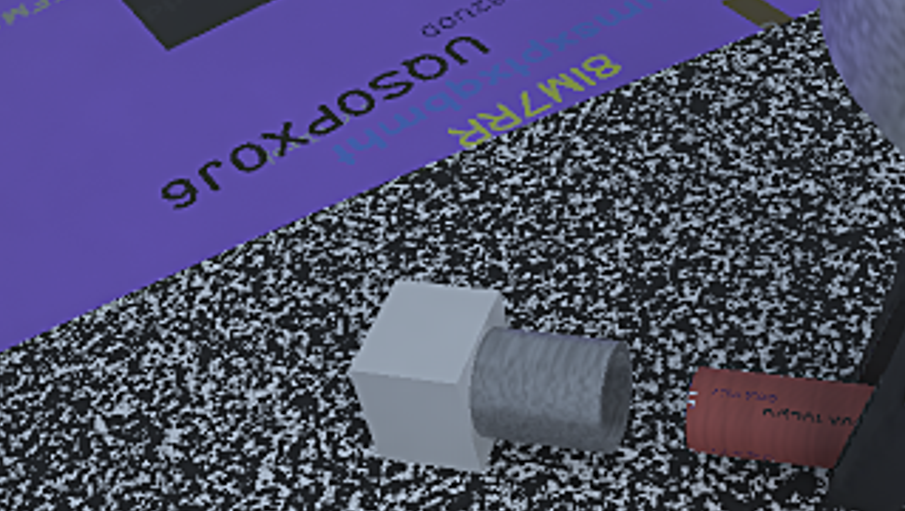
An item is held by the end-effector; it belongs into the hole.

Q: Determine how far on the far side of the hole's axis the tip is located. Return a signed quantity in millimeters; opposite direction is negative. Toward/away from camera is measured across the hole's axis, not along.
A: 0
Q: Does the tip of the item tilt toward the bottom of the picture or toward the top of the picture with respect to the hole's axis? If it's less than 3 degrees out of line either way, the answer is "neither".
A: neither
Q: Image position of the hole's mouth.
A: x=616, y=397
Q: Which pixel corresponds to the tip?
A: x=694, y=408
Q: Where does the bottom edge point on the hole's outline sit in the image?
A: x=611, y=443
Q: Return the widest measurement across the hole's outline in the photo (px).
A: 92 px
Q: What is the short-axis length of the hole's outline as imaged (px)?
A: 25 px
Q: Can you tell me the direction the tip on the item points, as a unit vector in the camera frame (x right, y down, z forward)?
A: [-0.98, -0.10, 0.14]
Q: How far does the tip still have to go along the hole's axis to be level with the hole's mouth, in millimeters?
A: 14 mm
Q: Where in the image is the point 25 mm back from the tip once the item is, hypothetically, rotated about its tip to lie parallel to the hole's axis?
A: x=842, y=426
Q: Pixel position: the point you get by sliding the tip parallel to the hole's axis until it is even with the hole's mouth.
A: x=615, y=399
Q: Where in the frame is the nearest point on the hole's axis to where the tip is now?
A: x=695, y=406
